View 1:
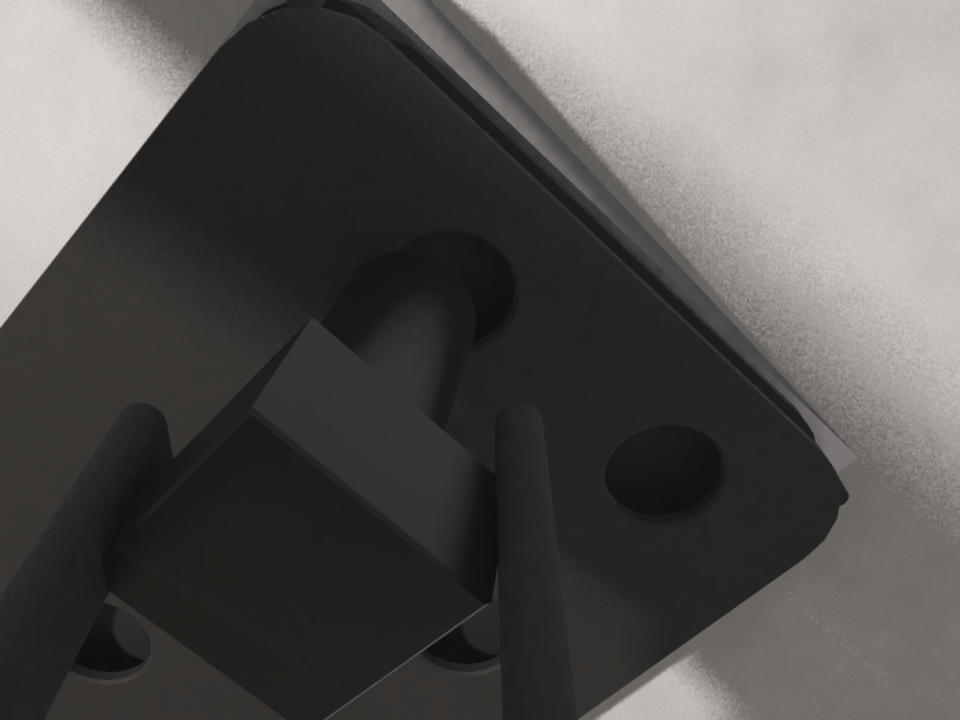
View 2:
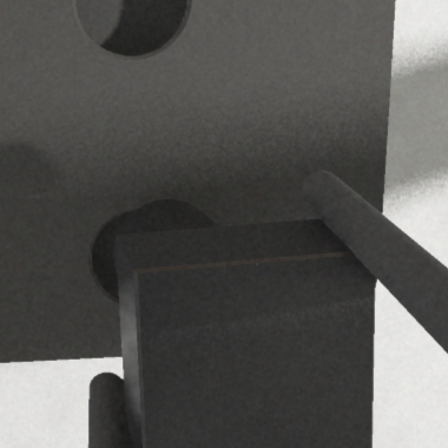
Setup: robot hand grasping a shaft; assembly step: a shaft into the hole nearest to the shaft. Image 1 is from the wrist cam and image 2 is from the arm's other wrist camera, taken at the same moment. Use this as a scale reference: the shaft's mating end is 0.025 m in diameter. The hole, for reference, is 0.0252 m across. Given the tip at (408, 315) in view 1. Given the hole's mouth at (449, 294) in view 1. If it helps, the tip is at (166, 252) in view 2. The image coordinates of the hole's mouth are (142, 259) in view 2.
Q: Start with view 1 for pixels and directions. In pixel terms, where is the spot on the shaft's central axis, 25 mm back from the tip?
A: (376, 383)
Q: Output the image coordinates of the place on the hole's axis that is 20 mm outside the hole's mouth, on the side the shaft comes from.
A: (446, 341)
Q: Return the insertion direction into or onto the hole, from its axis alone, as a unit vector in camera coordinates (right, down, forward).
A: [0.00, -0.47, 0.88]
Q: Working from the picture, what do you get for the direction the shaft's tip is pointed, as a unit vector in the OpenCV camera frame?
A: [0.13, -0.47, 0.87]
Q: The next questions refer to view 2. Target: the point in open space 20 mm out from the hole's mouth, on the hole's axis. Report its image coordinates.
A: (147, 290)
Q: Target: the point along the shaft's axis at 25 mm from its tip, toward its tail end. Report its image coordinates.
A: (188, 281)
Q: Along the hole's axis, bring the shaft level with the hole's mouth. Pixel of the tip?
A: (162, 238)
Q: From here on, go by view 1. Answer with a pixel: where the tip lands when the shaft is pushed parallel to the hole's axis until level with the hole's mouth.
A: (411, 294)
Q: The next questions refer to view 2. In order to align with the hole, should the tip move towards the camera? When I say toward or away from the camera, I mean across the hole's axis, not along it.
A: No
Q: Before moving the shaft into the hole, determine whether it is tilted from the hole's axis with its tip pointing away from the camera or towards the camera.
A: Away
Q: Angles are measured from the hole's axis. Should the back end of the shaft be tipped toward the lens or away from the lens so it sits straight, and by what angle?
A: Away from the lens, 5°
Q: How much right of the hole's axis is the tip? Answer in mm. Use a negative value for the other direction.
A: 6
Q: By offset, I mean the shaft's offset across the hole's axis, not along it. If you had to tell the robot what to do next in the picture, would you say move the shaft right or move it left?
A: I'd say move it left.
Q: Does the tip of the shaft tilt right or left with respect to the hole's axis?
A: Left
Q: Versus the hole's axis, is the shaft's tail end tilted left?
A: No
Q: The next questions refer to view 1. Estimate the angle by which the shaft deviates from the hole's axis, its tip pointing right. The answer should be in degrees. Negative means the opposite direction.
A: 8
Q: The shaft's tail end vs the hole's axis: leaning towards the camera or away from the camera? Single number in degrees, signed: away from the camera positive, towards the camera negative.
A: 1
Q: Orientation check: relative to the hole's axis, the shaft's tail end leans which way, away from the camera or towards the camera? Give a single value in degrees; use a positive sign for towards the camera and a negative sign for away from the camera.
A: -1
